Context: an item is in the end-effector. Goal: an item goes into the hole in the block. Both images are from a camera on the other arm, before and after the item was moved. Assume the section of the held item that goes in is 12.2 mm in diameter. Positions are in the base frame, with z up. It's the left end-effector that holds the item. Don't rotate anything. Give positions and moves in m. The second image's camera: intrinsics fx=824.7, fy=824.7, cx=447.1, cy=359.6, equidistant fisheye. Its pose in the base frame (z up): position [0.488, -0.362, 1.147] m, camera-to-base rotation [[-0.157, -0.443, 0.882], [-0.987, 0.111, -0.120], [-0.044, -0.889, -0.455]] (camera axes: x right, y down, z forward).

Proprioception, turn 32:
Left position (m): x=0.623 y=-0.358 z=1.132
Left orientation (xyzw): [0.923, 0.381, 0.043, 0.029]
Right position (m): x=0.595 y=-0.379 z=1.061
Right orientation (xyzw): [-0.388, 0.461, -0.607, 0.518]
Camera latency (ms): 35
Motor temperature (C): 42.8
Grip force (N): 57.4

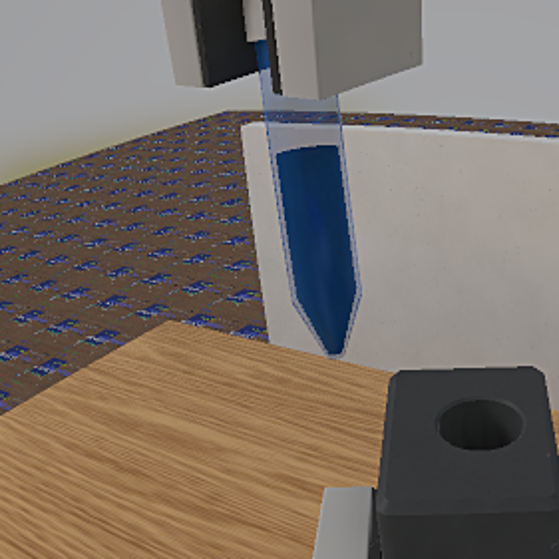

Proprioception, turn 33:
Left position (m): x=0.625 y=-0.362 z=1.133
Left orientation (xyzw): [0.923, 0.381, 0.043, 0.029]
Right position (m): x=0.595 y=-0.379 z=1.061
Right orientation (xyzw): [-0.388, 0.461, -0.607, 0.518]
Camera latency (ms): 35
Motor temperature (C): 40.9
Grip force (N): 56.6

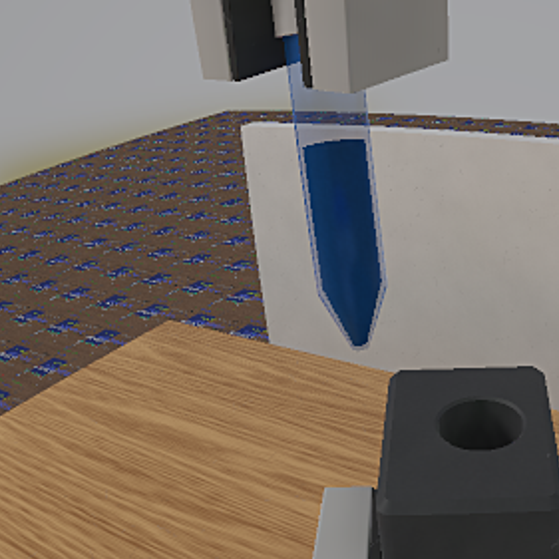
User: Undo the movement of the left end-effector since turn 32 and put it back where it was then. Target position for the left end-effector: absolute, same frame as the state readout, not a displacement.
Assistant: x=0.623 y=-0.358 z=1.132
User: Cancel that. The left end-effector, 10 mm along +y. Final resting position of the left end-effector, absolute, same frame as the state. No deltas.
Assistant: x=0.625 y=-0.352 z=1.133
